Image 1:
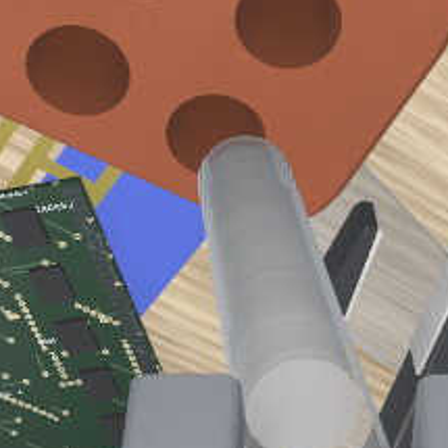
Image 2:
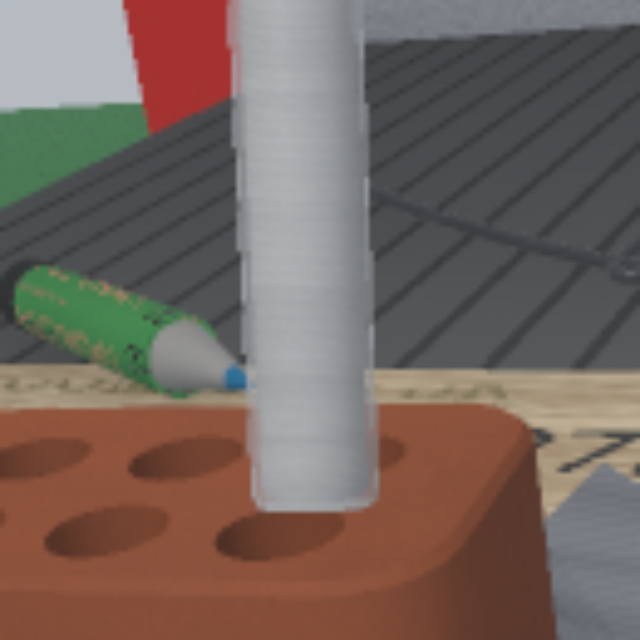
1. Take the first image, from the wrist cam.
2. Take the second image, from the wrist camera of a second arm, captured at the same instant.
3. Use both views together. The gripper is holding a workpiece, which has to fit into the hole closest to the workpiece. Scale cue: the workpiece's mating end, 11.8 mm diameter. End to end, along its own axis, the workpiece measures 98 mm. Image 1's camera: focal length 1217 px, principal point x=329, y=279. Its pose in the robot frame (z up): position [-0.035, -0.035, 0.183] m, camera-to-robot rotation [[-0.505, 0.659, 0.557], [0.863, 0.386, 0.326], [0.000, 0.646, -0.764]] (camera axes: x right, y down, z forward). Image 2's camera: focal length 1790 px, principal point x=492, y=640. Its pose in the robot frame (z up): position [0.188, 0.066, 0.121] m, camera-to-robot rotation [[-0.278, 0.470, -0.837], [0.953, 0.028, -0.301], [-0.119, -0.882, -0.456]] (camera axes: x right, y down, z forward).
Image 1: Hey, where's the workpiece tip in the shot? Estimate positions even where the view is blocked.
x=244, y=178
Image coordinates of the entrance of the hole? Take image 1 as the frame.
x=216, y=137
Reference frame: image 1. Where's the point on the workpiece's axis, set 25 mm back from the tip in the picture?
x=266, y=263
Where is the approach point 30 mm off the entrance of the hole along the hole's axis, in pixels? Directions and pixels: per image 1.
x=196, y=293
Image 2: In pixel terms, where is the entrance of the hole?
x=279, y=532
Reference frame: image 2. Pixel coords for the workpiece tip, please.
x=315, y=505
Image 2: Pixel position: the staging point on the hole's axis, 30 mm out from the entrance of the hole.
x=220, y=222
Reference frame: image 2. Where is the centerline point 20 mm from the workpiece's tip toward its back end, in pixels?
x=306, y=286
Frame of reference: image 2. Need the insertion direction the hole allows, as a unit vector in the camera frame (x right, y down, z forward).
[0.12, 0.88, 0.46]
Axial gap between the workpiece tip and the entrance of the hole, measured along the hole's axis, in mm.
3.5 mm
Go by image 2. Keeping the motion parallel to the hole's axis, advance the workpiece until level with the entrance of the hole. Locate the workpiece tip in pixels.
x=321, y=539
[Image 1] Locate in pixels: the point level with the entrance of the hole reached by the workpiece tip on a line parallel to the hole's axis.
x=245, y=161
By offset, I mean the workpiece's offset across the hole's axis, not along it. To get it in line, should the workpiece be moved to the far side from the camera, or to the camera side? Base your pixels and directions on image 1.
To the camera side, 3.2 mm.
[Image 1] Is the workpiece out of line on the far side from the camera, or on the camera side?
On the far side from the camera, 3.2 mm.
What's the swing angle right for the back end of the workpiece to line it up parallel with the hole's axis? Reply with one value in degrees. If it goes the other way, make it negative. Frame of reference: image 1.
-7
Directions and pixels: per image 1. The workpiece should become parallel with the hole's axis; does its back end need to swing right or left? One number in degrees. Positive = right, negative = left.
-7
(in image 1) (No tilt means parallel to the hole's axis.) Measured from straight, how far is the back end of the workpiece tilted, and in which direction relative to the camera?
15°, toward the camera
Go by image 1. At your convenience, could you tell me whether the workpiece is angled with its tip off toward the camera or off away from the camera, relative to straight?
Away
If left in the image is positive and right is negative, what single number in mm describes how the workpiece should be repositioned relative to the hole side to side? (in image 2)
+3.8 mm
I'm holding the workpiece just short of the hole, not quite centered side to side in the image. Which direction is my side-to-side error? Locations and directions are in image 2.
Rightward.
